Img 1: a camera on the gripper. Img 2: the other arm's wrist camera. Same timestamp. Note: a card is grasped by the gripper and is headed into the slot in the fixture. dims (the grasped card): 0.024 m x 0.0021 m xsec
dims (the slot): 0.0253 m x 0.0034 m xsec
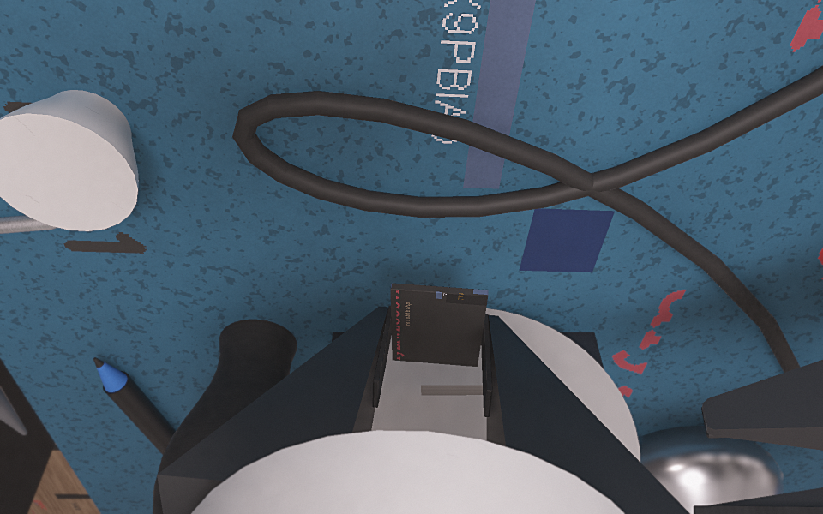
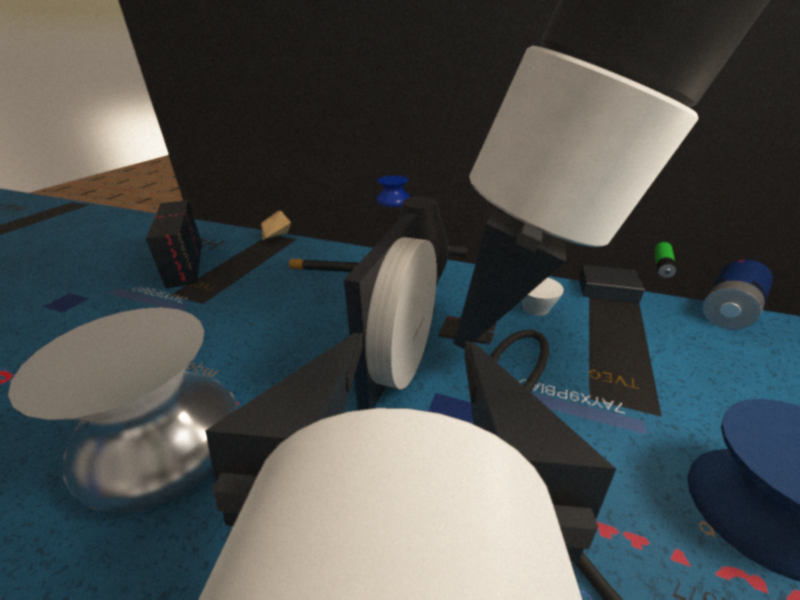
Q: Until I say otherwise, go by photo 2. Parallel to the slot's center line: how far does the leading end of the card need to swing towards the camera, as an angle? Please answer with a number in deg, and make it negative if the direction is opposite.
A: 1
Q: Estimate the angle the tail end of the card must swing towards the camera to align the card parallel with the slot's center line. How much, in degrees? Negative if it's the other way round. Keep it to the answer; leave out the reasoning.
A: -1
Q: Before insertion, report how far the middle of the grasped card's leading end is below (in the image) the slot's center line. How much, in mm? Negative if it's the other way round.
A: -4.6
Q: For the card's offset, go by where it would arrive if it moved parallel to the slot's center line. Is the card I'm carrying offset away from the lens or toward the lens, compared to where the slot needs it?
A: It's offset away from the lens.
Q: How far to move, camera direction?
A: 8.0 mm toward the camera.
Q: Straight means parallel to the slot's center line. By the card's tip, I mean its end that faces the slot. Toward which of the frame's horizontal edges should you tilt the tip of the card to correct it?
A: Toward the top edge
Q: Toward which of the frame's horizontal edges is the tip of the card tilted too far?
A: Toward the bottom edge
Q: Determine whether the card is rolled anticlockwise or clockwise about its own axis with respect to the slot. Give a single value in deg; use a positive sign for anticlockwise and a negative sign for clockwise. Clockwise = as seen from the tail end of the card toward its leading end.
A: -6
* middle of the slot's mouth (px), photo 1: (463, 390)
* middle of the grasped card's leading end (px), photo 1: (434, 360)
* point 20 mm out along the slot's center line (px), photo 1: (469, 349)
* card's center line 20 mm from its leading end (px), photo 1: (437, 318)
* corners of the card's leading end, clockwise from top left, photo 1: (393, 354), (477, 360), (477, 367), (392, 360)
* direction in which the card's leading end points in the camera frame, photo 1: [-0.01, 0.67, 0.75]
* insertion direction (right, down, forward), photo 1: [-0.02, 0.70, 0.71]
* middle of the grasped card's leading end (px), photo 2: (442, 325)
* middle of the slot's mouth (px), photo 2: (418, 328)
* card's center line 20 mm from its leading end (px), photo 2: (474, 330)
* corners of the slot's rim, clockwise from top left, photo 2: (424, 315), (424, 319), (412, 343), (412, 338)
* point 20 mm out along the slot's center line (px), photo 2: (450, 334)
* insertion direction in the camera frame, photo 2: [-0.94, -0.17, 0.29]
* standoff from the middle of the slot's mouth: 13.1 mm
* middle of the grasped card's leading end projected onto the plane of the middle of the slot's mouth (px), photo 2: (422, 322)
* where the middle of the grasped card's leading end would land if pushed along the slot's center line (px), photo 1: (432, 386)
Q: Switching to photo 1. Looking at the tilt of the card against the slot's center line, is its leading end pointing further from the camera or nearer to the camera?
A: further
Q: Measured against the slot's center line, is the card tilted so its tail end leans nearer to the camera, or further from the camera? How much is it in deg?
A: 3° nearer
